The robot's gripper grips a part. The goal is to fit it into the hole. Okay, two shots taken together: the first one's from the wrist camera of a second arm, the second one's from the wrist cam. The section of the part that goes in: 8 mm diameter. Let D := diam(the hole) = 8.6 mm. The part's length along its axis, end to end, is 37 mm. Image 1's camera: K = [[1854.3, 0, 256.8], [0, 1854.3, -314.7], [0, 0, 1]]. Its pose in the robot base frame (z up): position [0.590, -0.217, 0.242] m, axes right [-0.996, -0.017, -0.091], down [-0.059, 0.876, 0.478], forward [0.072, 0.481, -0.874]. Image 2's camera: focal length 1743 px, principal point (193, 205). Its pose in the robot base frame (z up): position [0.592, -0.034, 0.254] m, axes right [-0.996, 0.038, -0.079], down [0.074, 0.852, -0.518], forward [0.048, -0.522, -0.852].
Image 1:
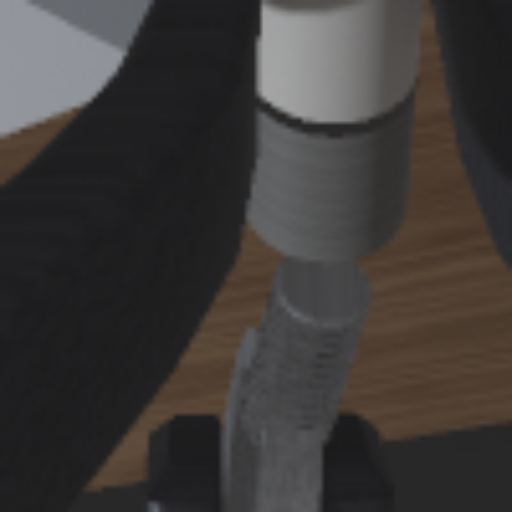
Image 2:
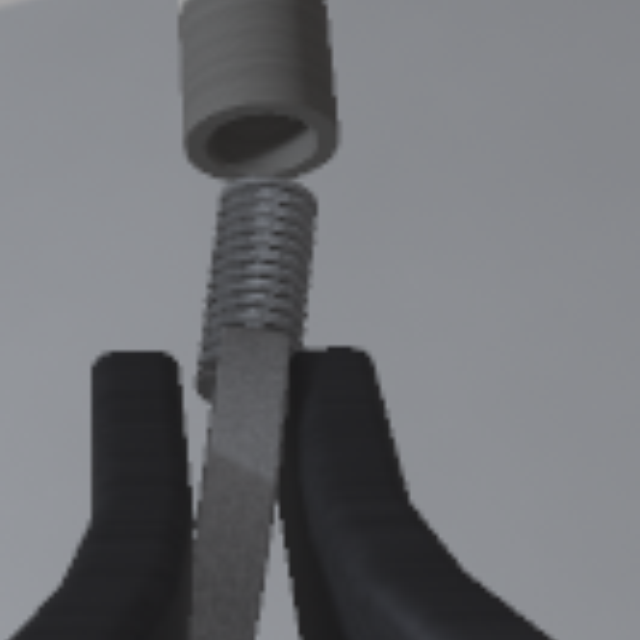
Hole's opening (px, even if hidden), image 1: (324, 198)
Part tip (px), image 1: (323, 283)
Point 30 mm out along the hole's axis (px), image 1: (313, 448)
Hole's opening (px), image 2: (261, 144)
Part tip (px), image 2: (269, 198)
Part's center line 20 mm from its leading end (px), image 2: (241, 434)
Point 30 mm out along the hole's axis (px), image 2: (286, 492)
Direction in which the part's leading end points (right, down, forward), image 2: [0.12, -0.87, 0.48]
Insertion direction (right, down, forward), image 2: [-0.04, -0.87, 0.49]
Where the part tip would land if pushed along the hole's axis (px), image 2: (264, 128)
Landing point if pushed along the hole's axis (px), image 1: (326, 224)
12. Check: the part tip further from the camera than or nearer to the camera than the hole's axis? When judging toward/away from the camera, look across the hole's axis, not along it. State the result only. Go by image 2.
Nearer
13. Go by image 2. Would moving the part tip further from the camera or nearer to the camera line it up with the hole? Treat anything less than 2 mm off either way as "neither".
Further
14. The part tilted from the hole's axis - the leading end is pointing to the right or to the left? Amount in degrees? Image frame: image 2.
9° right
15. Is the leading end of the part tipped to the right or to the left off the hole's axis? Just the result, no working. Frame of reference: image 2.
Right
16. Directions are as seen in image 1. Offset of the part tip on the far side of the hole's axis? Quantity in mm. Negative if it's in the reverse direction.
-2.6
